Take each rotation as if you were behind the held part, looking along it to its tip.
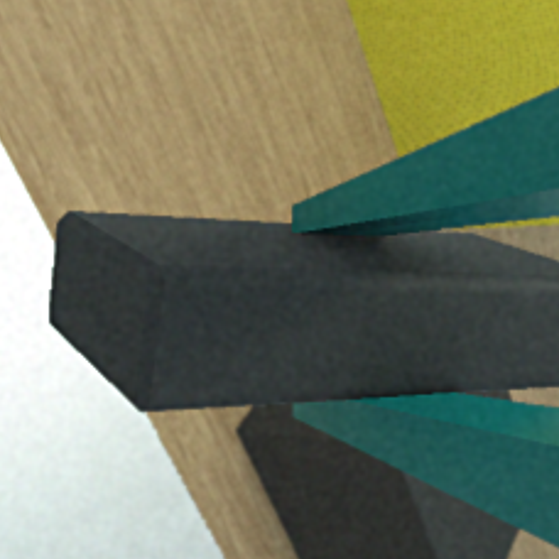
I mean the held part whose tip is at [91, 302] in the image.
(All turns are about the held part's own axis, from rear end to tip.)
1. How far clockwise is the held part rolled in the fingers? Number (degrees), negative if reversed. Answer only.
-15.6
